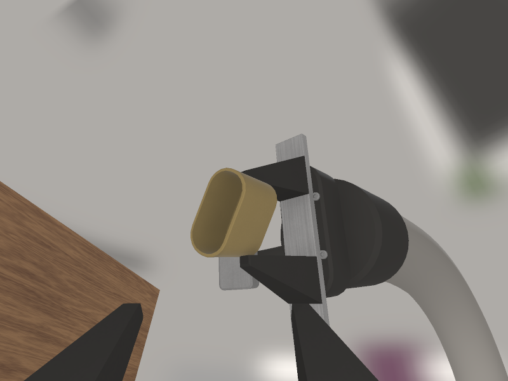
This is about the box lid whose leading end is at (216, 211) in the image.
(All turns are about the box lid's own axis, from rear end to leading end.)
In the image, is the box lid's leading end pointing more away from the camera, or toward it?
toward
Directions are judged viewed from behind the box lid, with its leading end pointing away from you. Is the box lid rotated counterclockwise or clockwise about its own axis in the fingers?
counterclockwise
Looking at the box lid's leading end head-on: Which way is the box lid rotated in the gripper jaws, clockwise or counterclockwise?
clockwise
